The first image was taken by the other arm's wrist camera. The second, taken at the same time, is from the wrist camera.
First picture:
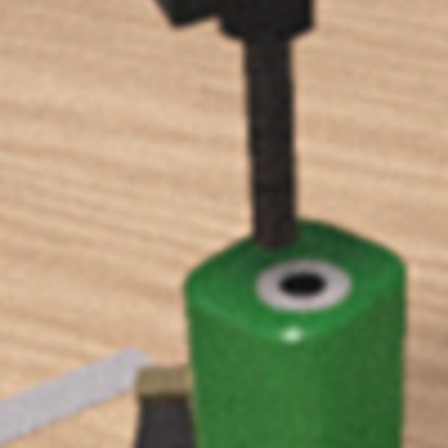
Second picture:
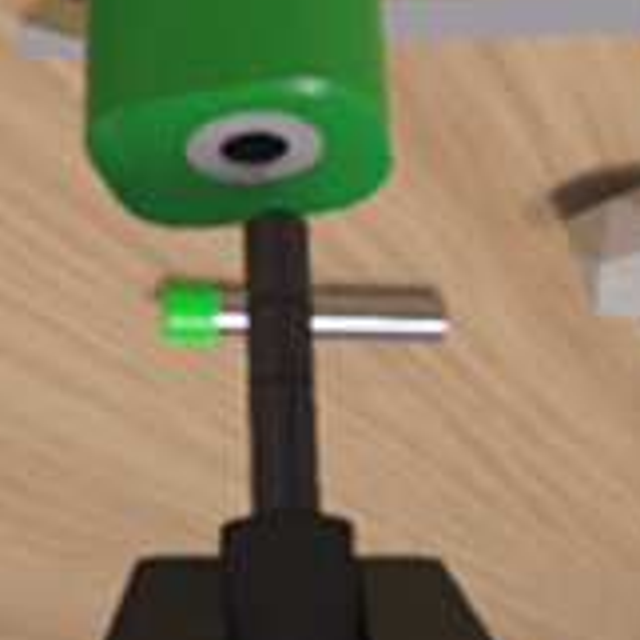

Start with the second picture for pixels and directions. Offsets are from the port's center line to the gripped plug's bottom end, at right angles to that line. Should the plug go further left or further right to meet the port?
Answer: left

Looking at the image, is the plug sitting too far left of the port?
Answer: No

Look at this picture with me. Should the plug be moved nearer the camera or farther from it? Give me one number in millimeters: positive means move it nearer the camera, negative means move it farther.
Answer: +3.5 mm

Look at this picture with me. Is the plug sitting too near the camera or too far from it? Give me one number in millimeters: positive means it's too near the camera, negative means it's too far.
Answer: -3.5 mm
